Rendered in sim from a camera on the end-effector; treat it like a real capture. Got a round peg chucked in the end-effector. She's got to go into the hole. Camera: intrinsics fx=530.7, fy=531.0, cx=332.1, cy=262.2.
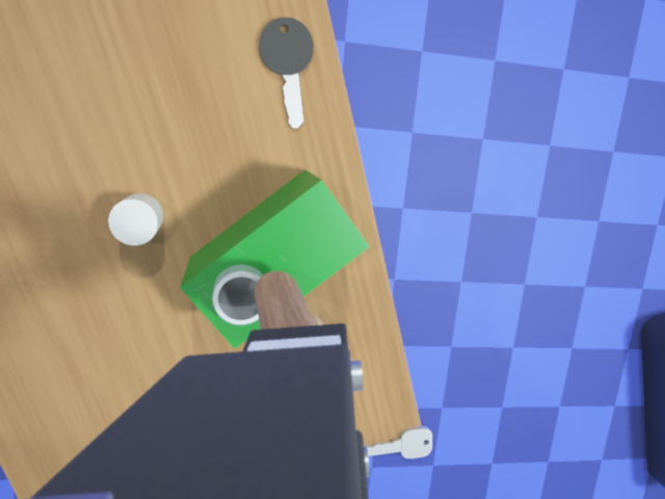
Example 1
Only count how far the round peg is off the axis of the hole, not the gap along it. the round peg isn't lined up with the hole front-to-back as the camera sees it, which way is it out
forward, toward the camera
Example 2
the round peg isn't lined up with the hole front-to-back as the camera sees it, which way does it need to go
back, away from the camera
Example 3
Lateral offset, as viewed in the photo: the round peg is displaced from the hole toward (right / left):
Right
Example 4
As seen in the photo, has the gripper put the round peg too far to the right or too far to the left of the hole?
It has put it too far to the right.
